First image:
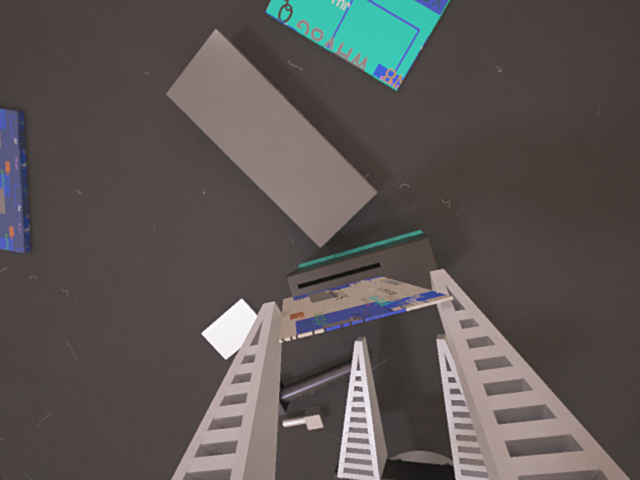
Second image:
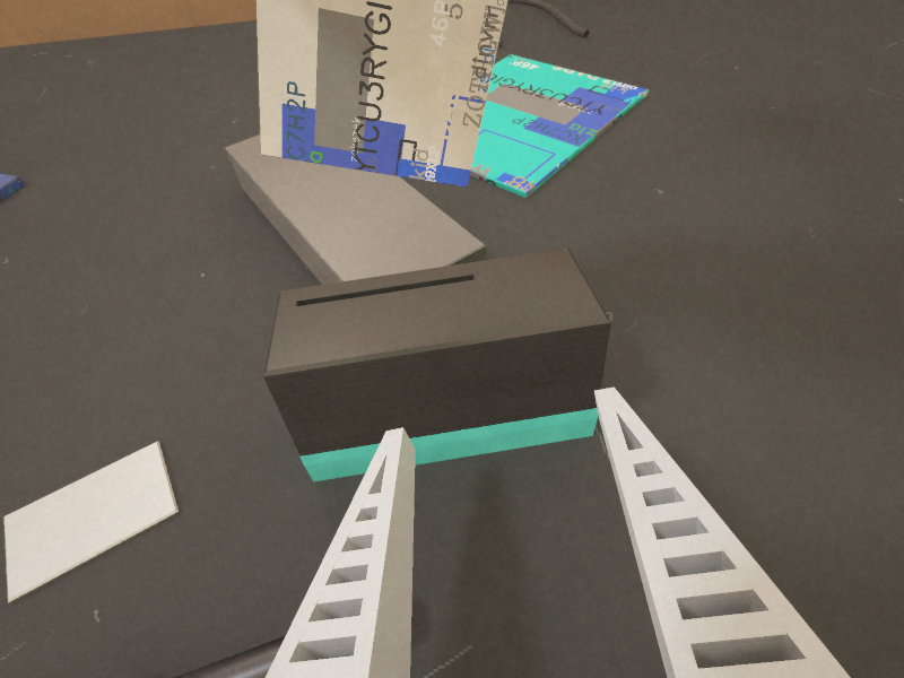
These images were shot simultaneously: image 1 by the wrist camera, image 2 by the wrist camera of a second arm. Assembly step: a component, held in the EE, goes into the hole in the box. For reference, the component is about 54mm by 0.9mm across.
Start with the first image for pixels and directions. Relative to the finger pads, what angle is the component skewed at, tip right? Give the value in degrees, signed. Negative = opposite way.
-16
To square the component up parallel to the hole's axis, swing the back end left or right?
Left
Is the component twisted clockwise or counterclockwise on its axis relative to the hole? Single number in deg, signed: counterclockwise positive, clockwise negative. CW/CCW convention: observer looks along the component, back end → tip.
-4
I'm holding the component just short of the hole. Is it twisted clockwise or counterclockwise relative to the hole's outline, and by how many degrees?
Clockwise, 4 degrees.
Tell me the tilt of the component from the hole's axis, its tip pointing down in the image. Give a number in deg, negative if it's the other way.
+6
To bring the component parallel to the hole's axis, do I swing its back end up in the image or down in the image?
Down
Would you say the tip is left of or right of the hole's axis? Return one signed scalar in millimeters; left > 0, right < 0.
-1.8
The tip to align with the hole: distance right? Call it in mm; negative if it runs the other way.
-1.8
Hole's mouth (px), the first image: (338, 276)
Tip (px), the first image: (332, 288)
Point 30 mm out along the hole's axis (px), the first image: (331, 285)
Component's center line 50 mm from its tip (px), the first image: (348, 301)
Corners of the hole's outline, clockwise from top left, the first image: (297, 284), (379, 262), (380, 266), (298, 289)
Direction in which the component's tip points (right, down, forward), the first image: [-0.09, 0.03, 1.00]
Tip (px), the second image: (367, 171)
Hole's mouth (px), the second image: (385, 289)
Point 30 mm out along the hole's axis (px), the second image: (367, 202)
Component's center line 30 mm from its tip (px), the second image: (379, 45)
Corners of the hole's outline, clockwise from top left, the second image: (297, 300), (472, 273), (474, 279), (296, 305)
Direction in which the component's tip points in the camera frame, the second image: [-0.19, 0.77, 0.61]
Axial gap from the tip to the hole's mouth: 39.0 mm
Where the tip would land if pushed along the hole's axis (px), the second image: (391, 289)
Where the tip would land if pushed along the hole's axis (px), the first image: (341, 275)
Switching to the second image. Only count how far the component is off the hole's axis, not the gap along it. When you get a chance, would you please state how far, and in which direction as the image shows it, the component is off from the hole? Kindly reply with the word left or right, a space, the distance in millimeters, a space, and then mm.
right 1.7 mm
